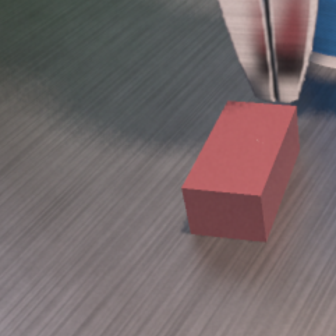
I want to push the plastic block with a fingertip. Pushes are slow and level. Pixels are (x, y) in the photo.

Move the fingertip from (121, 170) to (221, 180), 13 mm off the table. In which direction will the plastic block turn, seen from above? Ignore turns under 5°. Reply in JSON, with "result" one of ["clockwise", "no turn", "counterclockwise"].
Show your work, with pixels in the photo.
In the photo, it goes mostly right.
The center of mass is at (245, 167). Projected to the push's height, it's at (244, 155).
The push's line passes below the center of mass.
Pushing right, below the center of mass, turns it counterclockwise.
Answer: {"result": "counterclockwise"}
